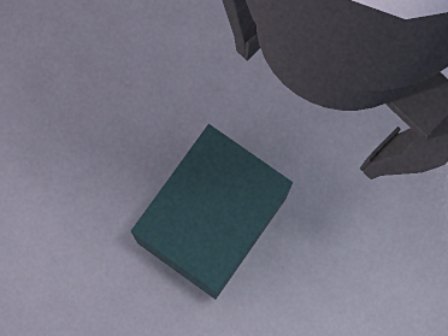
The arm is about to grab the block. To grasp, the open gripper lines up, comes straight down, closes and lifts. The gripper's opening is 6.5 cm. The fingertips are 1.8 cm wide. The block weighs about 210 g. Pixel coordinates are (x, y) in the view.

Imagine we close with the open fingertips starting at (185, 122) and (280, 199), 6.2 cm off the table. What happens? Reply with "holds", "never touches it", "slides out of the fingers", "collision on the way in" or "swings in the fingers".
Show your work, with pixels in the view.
Way in: clear.
Between the pads: nothing. They close 0.3 cm short of it.
Answer: never touches it
